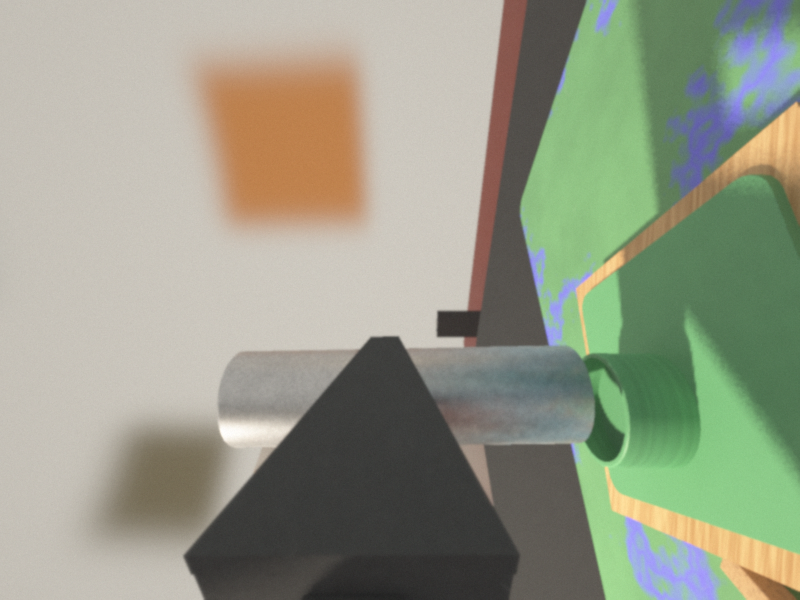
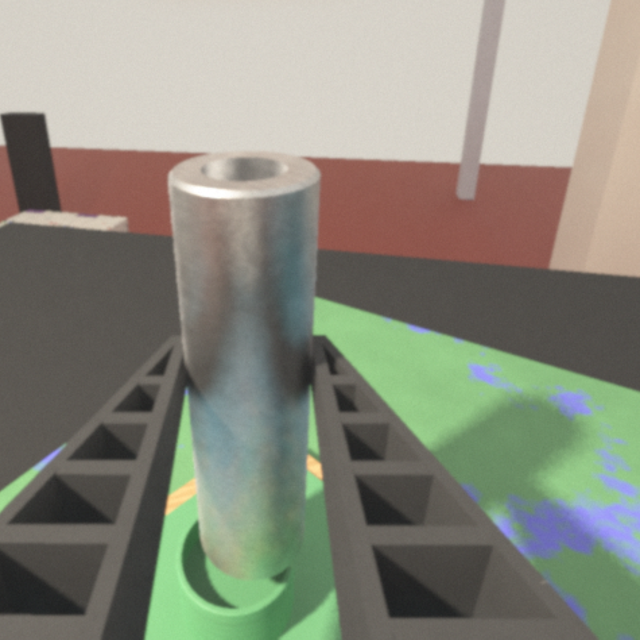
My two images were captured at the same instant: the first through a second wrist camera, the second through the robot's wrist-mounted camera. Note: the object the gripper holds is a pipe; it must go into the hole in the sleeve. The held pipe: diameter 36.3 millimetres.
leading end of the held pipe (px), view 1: [568, 392]
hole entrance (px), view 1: [595, 407]
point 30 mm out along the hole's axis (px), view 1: [516, 406]
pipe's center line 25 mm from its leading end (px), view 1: [503, 393]
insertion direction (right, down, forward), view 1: [1.00, 0.00, -0.07]
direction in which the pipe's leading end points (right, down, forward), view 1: [1.00, -0.02, -0.03]
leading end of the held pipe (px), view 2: [252, 525]
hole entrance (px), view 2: [235, 550]
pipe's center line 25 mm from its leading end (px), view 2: [251, 474]
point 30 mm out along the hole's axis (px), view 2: [232, 487]
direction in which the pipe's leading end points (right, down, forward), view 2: [0.02, 0.91, 0.41]
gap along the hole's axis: 10.8 mm
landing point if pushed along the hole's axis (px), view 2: [252, 547]
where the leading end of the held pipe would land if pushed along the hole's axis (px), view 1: [597, 393]

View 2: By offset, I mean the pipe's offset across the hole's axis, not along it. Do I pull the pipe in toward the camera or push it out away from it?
Pull it in toward the camera, 0.8 mm.

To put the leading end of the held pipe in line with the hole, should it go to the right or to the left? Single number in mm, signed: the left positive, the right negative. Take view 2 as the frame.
6.1

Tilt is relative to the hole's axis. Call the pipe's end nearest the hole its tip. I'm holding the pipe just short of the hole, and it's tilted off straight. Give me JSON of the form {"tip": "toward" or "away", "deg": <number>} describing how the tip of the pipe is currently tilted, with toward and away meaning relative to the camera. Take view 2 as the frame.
{"tip": "away", "deg": 3}

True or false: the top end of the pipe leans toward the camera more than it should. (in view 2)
True
